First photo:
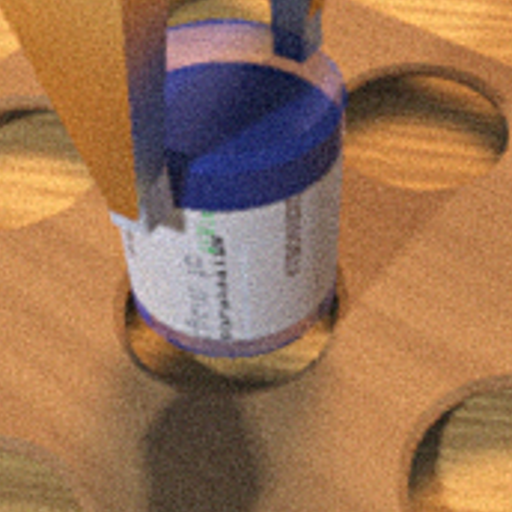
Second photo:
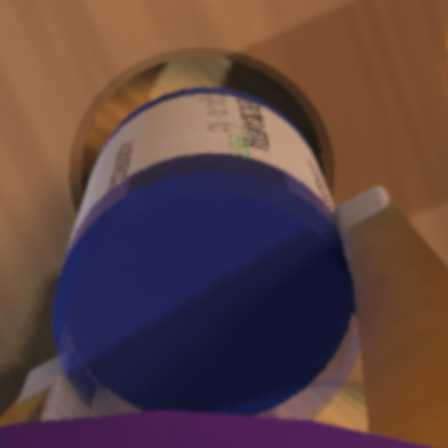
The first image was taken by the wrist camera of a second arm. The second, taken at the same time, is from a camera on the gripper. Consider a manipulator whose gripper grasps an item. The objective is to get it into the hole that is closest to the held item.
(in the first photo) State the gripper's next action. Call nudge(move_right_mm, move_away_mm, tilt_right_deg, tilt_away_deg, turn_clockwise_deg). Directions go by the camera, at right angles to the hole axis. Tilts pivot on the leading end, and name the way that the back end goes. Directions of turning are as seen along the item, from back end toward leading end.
nudge(-1.3, 0.8, -2, -1, 0)
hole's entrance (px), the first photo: (231, 298)
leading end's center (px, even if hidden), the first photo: (235, 283)
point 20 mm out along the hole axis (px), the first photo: (223, 233)
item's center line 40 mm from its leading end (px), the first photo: (224, 128)
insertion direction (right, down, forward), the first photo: [0.01, 0.64, 0.77]
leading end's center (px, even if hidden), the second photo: (206, 194)
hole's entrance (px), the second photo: (202, 177)
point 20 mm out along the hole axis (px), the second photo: (198, 218)
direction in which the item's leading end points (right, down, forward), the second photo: [-0.08, -0.24, 0.97]
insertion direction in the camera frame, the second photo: [-0.04, -0.25, 0.97]
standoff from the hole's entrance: 5.6 mm
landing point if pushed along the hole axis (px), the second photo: (207, 183)
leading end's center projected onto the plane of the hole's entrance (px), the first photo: (237, 300)
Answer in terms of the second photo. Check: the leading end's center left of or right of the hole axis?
right
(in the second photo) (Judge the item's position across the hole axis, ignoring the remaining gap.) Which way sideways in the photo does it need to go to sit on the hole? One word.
left
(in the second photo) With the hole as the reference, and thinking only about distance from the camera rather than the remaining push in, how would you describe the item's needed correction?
Closer to the camera
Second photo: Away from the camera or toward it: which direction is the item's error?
Away from the camera.
